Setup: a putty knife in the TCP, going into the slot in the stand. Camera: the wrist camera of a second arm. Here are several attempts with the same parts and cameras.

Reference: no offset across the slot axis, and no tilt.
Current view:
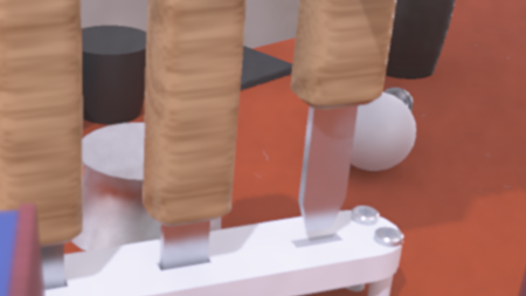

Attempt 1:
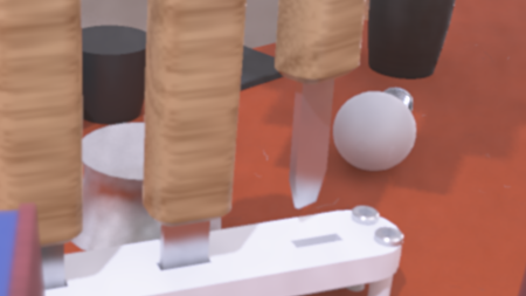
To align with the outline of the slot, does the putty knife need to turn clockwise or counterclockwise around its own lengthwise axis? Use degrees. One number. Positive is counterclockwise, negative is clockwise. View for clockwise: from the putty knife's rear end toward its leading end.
-21
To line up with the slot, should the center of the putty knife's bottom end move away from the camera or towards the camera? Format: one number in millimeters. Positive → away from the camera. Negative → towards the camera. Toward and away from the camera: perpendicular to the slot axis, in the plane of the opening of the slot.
-6.1
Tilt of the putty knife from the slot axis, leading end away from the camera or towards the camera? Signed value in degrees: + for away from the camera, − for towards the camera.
-2
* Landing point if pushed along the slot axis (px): [302, 225]
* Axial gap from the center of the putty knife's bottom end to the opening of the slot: 6.2 mm

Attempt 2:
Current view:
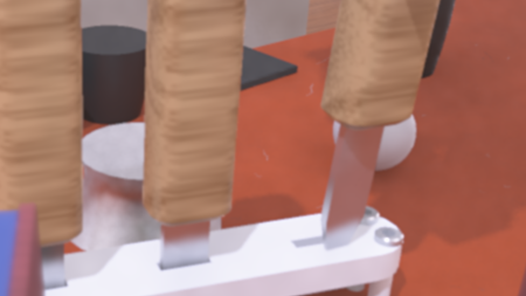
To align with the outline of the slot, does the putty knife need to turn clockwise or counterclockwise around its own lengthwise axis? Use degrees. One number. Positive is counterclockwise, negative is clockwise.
-9
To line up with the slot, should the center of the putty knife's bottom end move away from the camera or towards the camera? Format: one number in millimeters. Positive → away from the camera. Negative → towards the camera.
2.1
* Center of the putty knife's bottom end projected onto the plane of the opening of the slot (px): [335, 247]
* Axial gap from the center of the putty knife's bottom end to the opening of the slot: 0.3 mm

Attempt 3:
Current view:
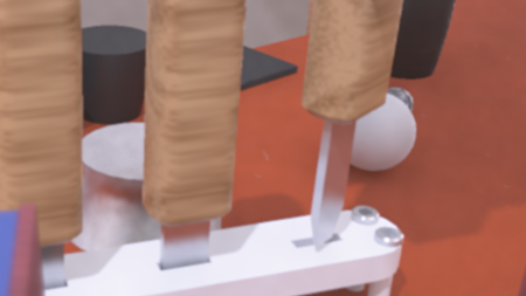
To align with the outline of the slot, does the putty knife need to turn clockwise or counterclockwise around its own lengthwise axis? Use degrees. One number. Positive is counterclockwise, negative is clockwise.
-30
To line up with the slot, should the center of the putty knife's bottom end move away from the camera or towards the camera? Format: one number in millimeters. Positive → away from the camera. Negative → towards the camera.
3.9
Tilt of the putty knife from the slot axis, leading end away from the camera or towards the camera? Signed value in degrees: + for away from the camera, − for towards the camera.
-1
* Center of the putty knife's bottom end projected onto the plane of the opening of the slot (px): [321, 249]
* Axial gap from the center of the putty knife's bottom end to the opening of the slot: 2.3 mm

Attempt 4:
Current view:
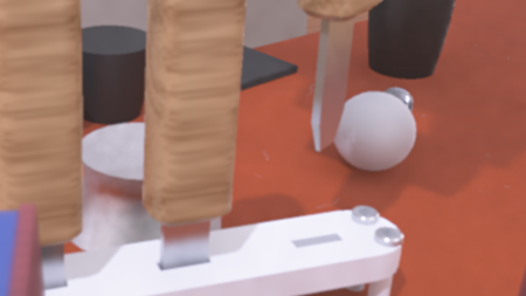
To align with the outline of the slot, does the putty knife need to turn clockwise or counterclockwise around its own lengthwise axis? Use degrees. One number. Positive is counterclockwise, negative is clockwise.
-31
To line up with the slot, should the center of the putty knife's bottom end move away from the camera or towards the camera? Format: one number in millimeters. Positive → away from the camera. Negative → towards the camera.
-5.6
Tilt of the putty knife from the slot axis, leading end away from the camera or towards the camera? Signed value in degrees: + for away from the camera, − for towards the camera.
3
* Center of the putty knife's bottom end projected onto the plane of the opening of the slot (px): [314, 228]
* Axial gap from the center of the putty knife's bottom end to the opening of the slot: 22.8 mm

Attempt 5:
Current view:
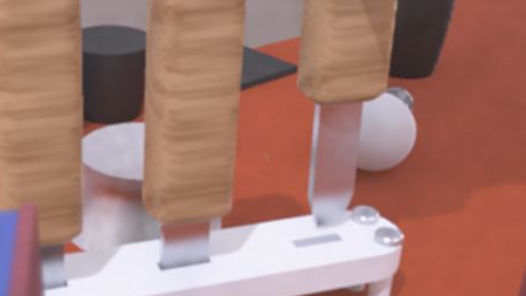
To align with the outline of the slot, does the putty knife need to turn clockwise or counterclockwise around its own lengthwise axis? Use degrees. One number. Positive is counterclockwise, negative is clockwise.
0
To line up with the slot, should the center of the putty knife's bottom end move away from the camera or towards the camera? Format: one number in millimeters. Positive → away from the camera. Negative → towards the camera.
-6.2
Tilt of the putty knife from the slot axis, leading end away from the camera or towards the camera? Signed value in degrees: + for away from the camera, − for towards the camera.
0
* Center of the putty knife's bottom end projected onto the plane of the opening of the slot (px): [327, 228]
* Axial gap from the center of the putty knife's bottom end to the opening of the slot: 1.7 mm

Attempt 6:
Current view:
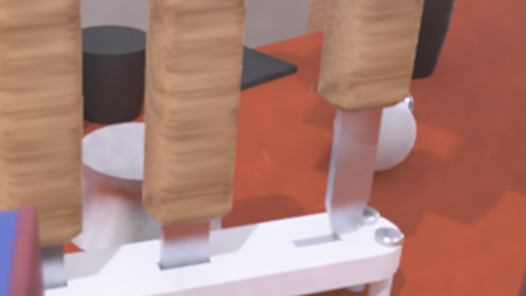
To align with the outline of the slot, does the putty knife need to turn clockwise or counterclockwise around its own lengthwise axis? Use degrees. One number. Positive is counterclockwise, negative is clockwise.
-5
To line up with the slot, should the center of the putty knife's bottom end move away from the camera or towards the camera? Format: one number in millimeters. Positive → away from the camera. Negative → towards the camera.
-4.3
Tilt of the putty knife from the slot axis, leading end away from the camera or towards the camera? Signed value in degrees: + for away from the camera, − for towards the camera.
0
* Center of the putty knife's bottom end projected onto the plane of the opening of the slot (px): [342, 235]
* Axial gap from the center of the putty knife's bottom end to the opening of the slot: 1.7 mm

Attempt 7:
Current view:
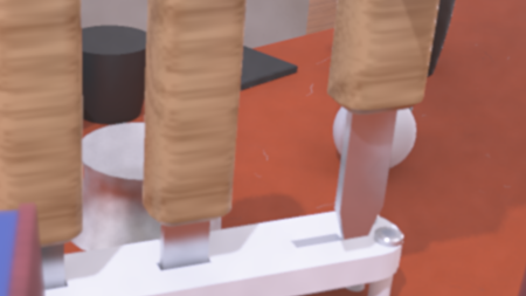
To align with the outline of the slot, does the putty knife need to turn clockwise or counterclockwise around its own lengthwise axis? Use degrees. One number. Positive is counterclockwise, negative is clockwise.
0
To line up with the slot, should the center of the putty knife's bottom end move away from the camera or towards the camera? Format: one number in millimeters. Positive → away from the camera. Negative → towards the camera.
4.6
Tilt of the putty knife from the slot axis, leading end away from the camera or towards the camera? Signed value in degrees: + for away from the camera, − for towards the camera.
0
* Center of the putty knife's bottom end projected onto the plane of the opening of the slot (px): [352, 256]
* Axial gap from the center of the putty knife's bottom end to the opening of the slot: 5.3 mm
